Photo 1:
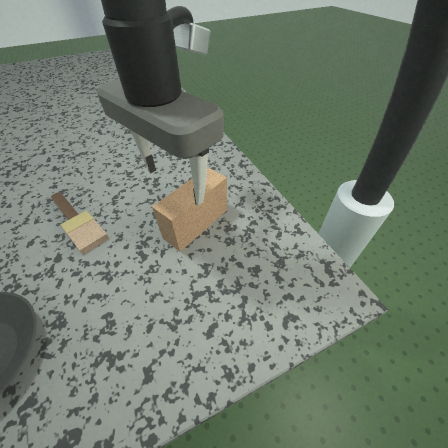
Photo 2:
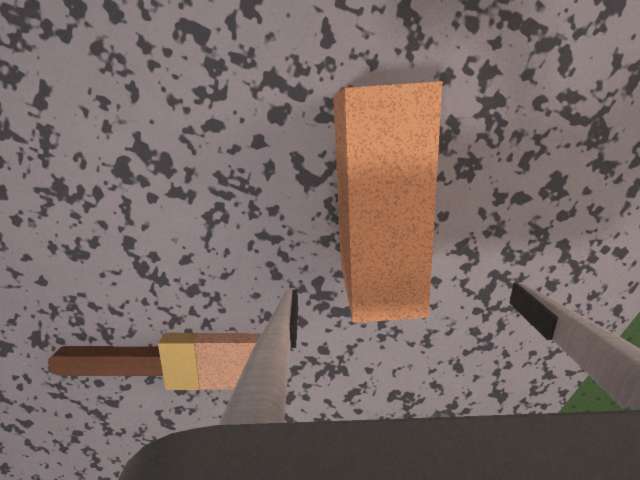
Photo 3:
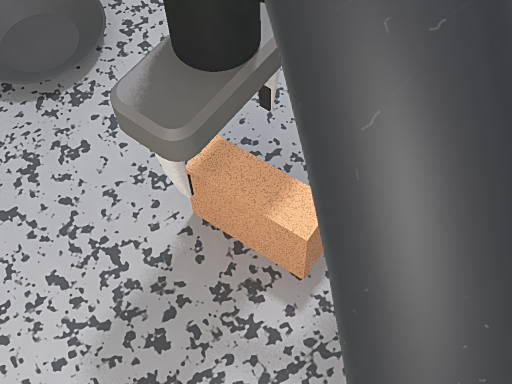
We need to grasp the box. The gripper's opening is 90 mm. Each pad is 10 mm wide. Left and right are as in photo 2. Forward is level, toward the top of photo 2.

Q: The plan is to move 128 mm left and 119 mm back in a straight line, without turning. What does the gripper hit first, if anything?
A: Nothing
